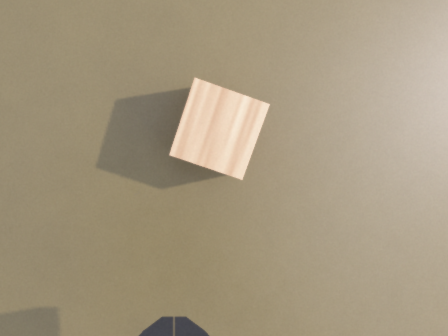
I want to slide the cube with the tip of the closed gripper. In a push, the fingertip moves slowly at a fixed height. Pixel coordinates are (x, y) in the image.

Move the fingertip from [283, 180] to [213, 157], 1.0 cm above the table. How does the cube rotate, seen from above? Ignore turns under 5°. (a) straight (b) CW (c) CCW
b
